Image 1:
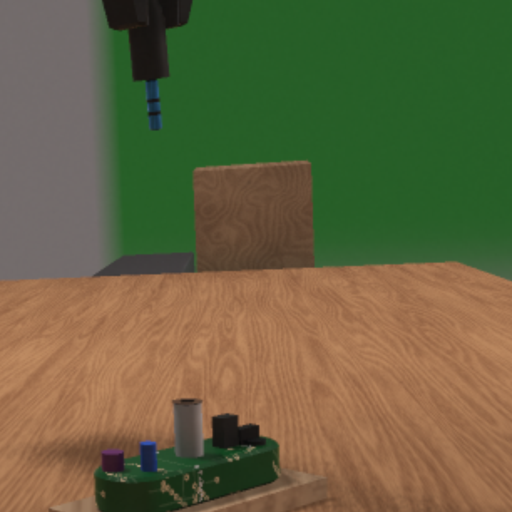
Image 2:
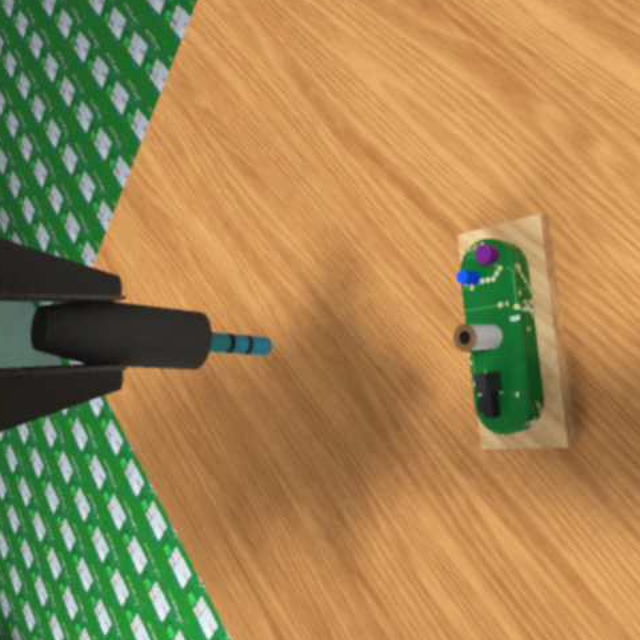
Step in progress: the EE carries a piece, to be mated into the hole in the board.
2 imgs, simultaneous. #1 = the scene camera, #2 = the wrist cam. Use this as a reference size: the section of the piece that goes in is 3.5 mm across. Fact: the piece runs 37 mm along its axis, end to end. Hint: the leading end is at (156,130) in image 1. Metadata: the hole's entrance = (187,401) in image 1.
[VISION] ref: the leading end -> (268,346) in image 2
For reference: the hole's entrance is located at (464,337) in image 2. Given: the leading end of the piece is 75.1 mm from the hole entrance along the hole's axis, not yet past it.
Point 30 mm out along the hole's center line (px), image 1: (182,293)
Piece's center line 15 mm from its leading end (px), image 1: (150,75)
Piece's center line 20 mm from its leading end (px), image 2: (160,337)
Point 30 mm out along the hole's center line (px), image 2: (396,340)
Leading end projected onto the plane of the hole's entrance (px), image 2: (487,336)
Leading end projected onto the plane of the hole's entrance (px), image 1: (167,397)
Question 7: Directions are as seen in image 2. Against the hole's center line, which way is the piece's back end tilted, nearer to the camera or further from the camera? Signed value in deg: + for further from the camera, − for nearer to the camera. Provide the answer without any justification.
3
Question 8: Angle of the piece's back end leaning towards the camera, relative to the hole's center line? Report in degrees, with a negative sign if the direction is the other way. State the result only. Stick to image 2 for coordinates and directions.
-3
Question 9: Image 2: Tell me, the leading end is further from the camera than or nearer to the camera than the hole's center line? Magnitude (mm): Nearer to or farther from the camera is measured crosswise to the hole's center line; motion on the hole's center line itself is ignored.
8.1 mm nearer
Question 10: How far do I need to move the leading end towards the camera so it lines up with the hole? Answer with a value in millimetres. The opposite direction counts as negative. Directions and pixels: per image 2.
-8.1
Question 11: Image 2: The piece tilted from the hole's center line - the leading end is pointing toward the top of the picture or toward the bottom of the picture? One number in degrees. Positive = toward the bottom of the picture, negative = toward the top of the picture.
6
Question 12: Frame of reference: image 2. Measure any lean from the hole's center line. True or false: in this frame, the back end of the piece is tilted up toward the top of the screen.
True
